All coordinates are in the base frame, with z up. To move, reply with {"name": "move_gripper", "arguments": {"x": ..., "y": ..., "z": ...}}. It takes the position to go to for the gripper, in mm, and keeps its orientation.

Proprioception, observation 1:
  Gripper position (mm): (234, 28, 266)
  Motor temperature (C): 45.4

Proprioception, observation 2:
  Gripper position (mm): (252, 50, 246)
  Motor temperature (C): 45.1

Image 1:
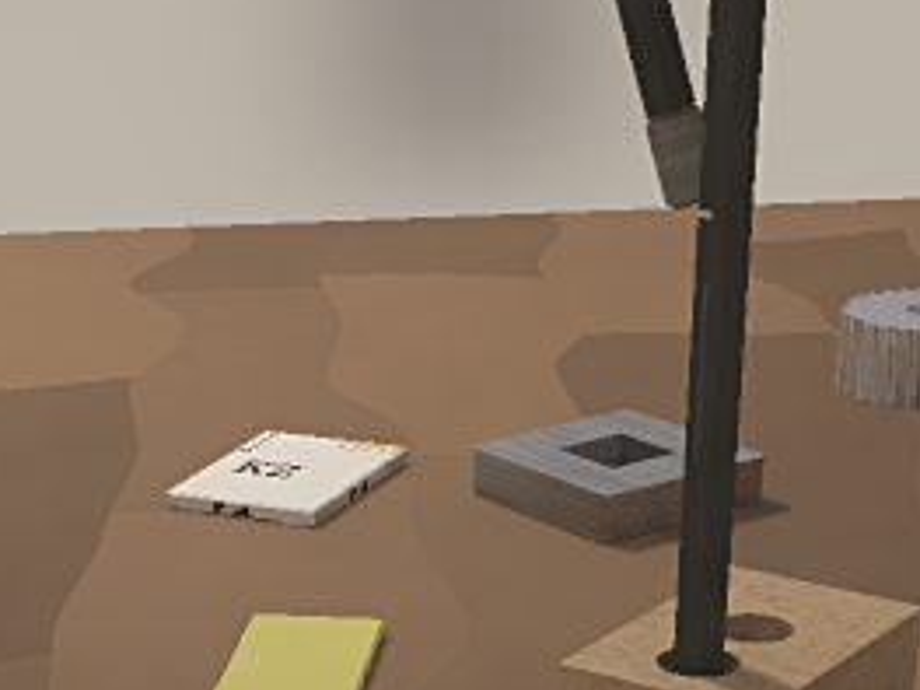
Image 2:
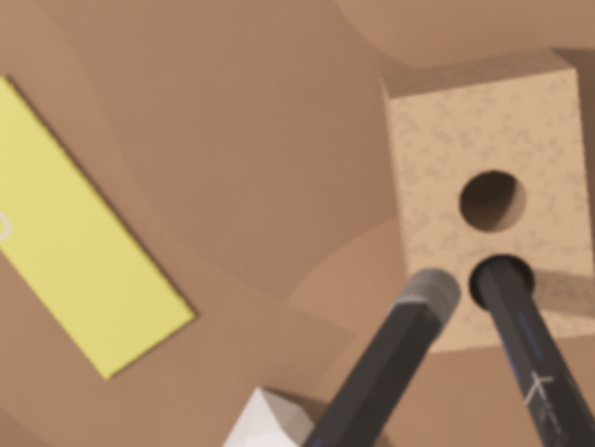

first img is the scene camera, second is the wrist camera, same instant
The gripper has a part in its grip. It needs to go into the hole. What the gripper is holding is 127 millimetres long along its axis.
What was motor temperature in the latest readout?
45.1 C

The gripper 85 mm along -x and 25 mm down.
{"name": "move_gripper", "arguments": {"x": 167, "y": 50, "z": 221}}
